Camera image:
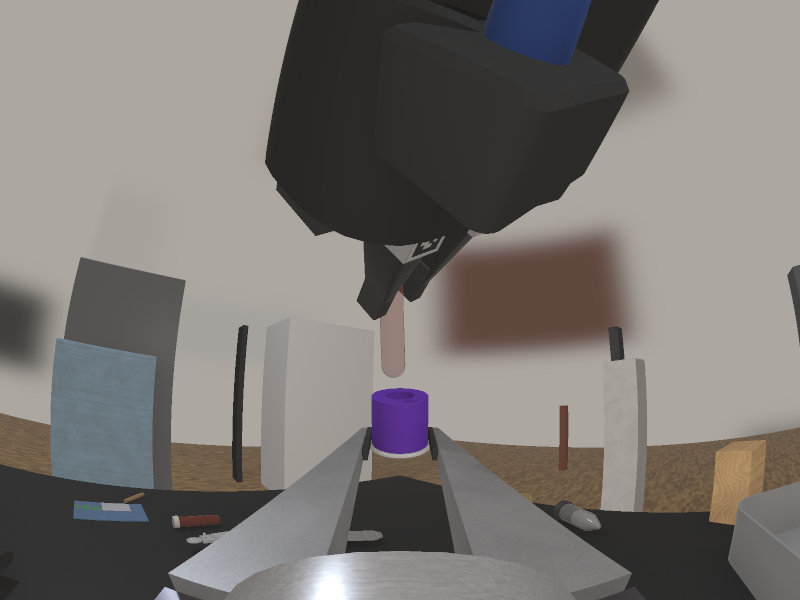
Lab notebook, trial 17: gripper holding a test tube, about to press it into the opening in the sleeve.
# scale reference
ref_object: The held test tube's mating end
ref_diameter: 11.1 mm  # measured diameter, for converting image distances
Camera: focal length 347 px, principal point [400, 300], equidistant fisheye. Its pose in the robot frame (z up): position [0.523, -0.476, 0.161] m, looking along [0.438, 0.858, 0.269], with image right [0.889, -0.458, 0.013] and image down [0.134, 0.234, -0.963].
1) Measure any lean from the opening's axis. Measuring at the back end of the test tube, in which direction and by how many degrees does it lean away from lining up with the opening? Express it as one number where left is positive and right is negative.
+2°
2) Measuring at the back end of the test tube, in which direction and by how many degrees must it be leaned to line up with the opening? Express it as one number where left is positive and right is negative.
-2°
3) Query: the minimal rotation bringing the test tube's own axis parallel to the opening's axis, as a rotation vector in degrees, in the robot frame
[2, 1, 0]
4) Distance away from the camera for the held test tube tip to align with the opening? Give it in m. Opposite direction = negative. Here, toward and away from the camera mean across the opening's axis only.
0.0038
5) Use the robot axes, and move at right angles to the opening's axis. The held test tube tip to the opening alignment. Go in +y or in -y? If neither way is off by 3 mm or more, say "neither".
neither
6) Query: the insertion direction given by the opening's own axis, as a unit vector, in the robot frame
[0.14, 0.24, -0.96]
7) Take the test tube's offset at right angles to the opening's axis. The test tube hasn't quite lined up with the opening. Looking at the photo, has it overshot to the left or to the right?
It has overshot to the left.
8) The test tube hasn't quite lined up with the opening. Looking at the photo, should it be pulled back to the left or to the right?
It should be pulled back to the right.
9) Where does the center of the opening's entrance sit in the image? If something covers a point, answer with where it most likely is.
[400, 395]
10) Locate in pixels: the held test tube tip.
[393, 377]
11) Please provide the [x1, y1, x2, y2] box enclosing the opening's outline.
[385, 391, 414, 399]
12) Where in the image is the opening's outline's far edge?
[399, 391]
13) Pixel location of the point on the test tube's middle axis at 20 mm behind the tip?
[392, 334]
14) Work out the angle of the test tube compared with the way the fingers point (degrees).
52
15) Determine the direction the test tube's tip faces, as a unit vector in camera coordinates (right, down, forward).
[0.03, 1.00, -0.02]
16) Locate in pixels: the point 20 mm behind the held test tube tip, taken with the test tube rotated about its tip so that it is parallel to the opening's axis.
[393, 334]
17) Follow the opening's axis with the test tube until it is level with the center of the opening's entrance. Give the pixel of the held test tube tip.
[393, 397]
